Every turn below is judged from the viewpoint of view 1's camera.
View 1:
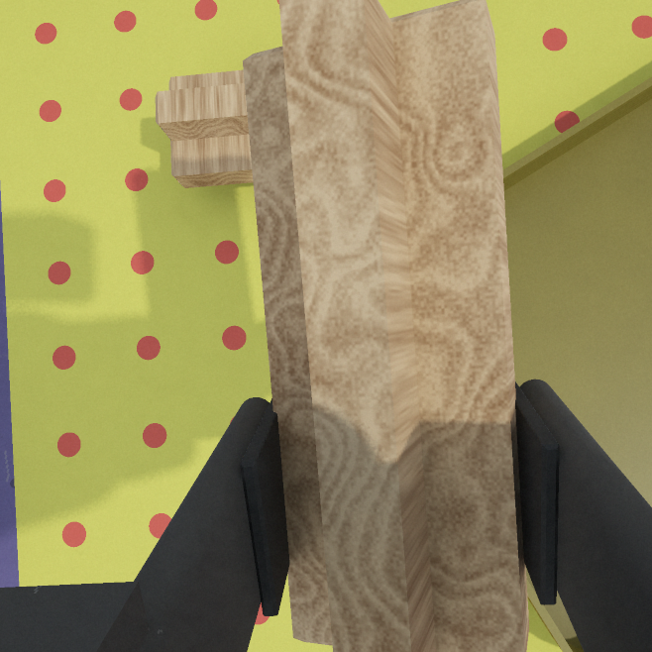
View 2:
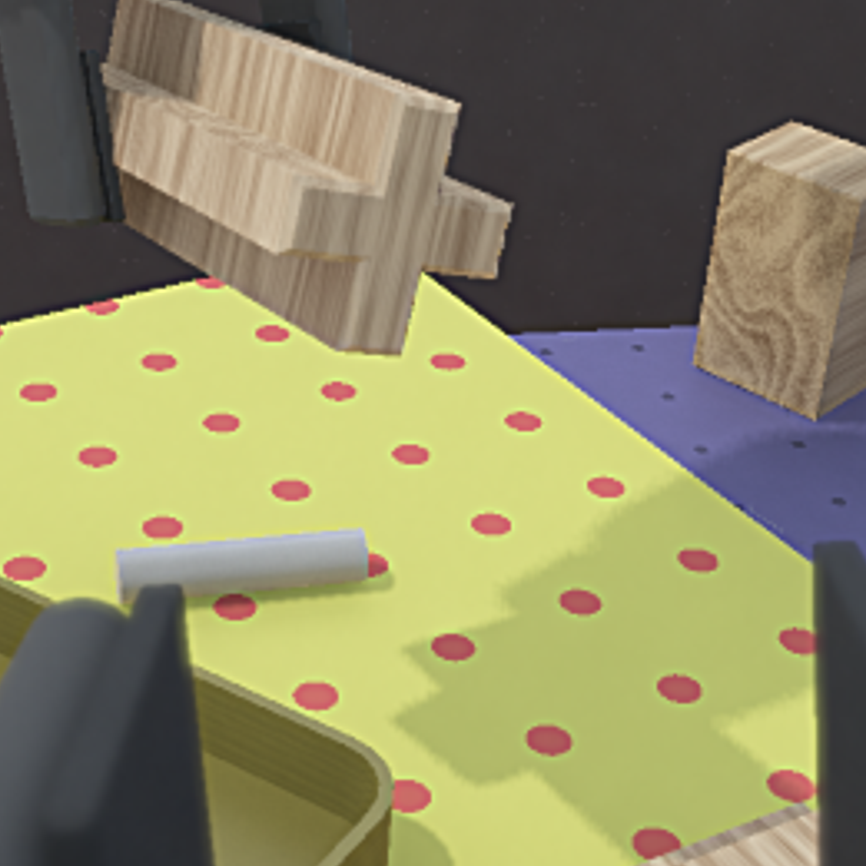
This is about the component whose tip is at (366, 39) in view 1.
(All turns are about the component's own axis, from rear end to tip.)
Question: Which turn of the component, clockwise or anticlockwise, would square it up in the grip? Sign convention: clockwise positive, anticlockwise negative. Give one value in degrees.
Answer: 17
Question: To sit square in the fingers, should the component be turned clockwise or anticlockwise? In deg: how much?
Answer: clockwise, 17 degrees
